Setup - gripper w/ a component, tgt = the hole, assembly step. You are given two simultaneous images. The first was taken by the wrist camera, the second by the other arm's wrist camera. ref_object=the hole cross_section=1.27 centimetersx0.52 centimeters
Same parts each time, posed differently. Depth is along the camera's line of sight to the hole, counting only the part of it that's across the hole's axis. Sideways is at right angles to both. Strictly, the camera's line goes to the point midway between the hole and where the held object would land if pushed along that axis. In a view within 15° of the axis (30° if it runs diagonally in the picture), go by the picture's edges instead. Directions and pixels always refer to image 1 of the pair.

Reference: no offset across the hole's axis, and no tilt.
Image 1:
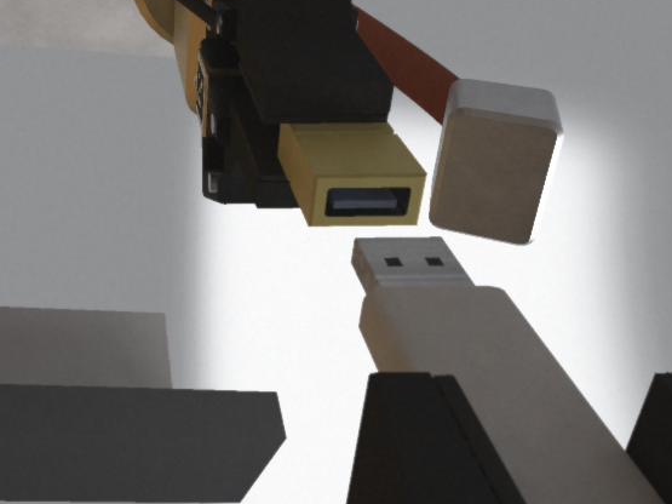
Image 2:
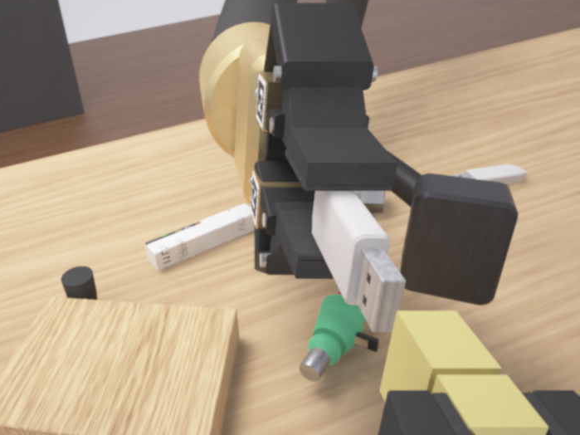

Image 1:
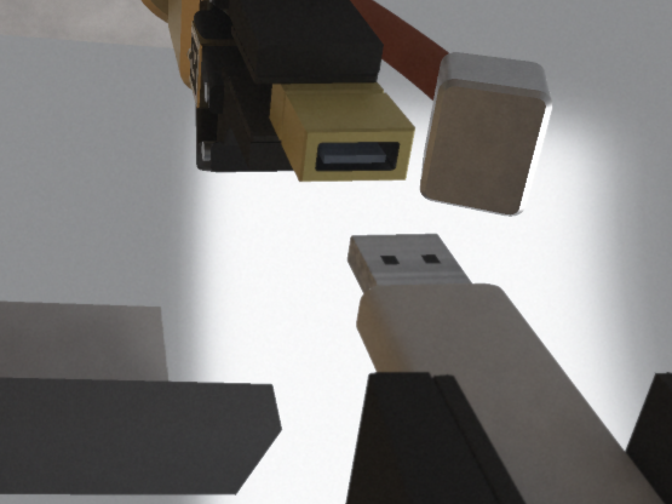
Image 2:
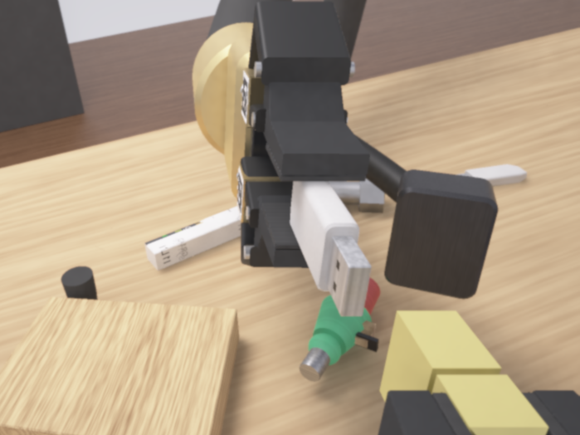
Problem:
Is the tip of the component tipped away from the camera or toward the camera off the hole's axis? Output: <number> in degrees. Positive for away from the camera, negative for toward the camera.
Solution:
-0.7
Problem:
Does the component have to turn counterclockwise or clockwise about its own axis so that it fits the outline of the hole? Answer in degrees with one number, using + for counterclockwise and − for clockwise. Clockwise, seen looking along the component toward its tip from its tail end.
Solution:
0.0
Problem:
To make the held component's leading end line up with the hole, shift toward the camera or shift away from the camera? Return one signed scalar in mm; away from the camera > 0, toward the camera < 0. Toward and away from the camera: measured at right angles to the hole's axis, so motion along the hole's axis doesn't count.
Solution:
-4
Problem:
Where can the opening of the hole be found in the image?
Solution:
(357, 156)

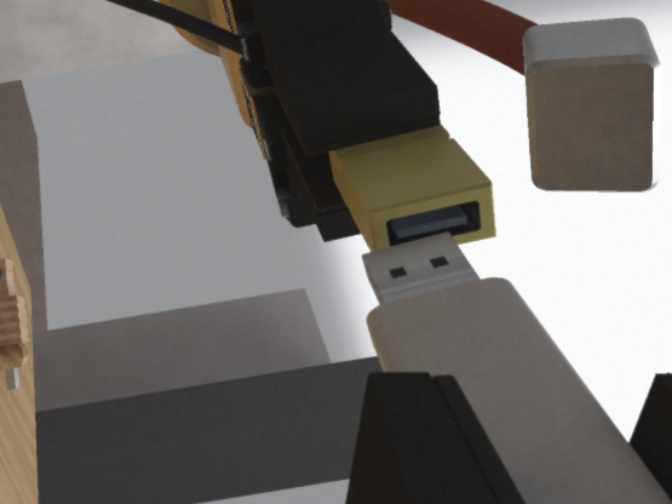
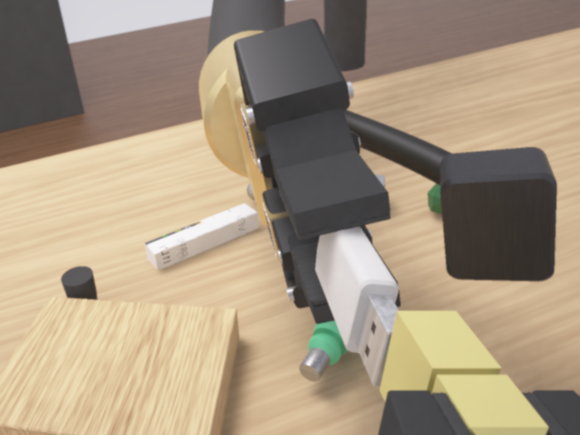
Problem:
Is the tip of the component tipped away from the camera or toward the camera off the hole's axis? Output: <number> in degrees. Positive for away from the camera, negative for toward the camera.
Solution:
2.6
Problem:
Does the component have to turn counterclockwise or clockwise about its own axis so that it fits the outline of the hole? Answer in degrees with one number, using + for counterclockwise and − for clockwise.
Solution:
-4.1
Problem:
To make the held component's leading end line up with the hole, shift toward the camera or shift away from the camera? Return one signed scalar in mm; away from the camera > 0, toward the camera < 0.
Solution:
0
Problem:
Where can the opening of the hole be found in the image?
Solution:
(433, 225)

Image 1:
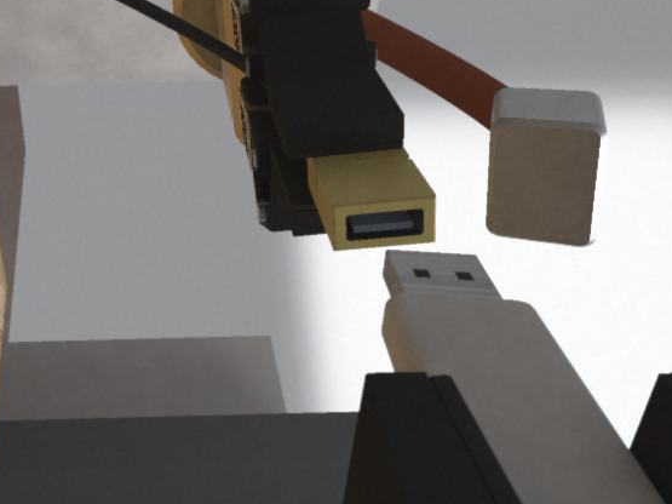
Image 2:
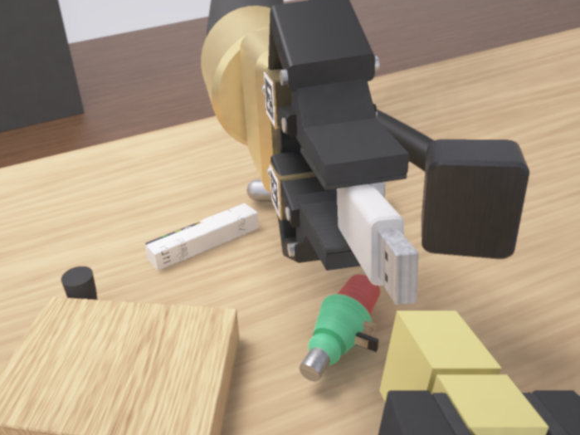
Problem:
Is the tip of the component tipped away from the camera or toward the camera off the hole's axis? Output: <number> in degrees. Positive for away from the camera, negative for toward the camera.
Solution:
3.7
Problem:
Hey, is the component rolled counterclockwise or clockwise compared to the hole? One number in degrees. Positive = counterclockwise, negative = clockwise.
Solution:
-7.9
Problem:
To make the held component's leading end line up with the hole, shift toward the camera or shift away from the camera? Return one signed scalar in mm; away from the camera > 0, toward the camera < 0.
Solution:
7
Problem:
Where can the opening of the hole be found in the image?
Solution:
(384, 225)

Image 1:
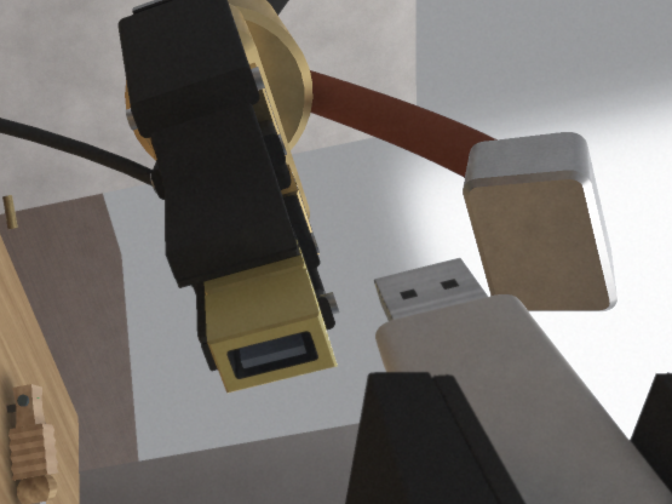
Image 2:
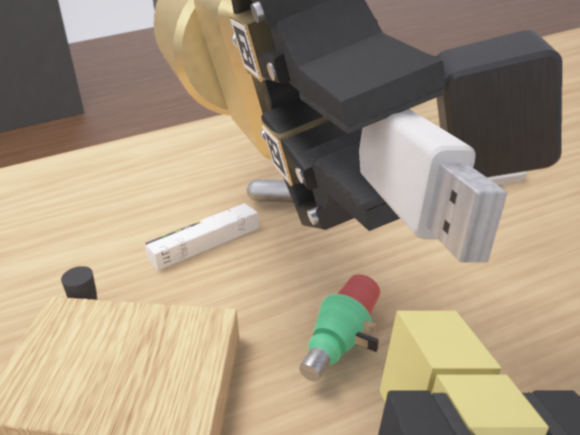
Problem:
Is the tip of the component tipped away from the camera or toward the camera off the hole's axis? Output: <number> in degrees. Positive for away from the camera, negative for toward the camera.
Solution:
0.1
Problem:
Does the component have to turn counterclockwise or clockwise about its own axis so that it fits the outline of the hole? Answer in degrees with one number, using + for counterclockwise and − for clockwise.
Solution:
0.4
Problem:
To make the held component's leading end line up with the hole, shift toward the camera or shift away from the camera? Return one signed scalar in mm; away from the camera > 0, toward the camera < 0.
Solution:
5
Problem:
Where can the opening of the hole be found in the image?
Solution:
(272, 355)
